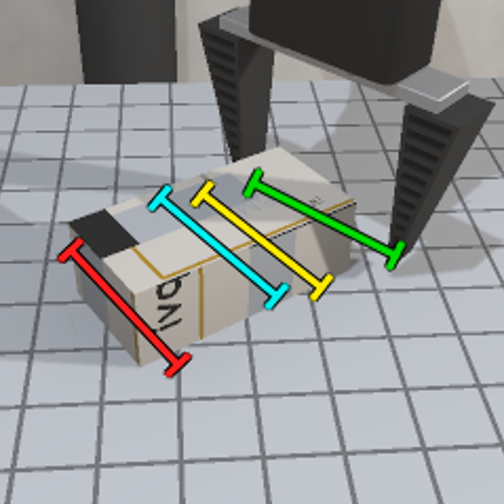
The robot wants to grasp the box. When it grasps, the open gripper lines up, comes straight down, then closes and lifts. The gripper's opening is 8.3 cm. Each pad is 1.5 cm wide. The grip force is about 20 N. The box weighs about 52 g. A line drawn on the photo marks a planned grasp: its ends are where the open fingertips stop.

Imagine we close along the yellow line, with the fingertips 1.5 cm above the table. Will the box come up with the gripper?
Yes
